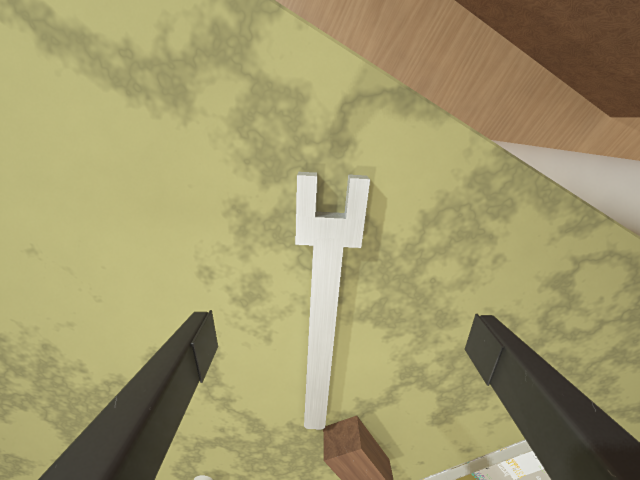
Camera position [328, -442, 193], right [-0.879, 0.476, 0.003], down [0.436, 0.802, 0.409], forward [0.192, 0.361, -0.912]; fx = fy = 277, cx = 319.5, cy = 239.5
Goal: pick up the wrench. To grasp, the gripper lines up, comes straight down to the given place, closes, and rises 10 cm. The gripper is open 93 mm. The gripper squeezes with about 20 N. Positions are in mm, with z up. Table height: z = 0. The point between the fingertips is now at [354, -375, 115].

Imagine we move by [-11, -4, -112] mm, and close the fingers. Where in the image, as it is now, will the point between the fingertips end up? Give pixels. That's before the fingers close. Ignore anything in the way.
[341, 211]

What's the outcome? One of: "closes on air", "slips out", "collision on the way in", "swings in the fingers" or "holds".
swings in the fingers

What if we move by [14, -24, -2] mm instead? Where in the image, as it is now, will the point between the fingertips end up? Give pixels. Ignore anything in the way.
[277, 294]

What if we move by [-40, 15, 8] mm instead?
[471, 332]
